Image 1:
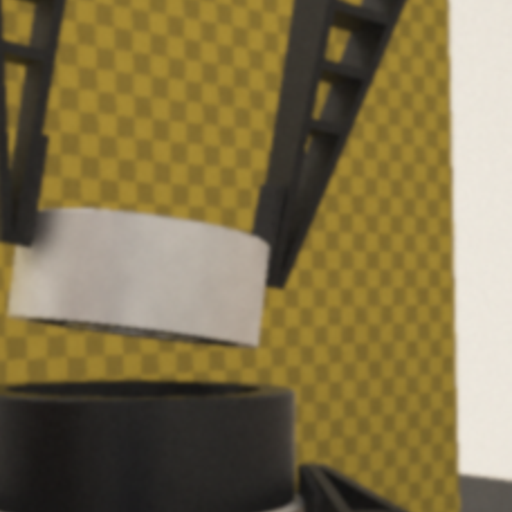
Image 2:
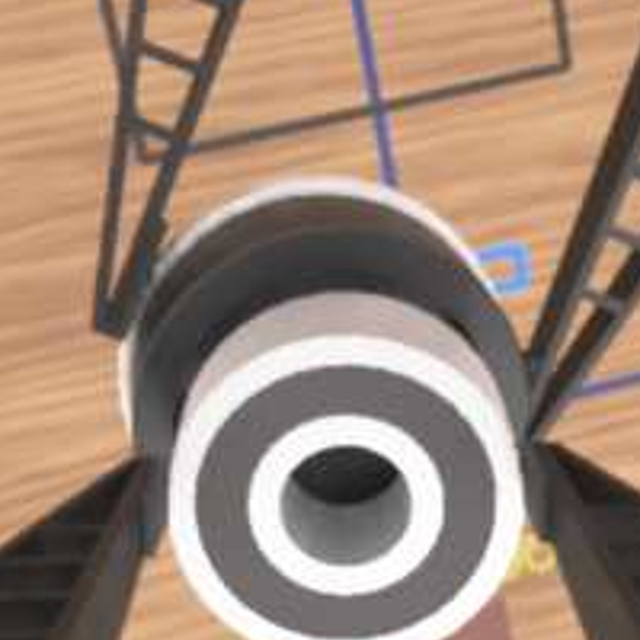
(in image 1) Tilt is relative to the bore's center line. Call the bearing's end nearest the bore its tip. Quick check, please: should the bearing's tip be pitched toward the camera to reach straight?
No

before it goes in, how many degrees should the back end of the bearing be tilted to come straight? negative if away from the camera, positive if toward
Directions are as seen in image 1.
+3°

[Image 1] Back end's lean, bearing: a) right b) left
a

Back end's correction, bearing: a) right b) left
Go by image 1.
b
